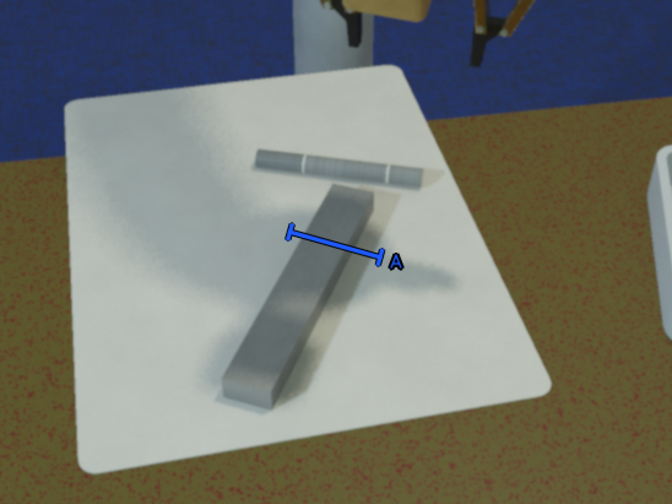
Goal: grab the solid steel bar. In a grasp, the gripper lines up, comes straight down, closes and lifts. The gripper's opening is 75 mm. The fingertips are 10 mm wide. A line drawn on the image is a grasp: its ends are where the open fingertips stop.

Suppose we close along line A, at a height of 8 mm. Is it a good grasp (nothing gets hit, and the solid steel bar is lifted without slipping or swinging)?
No.
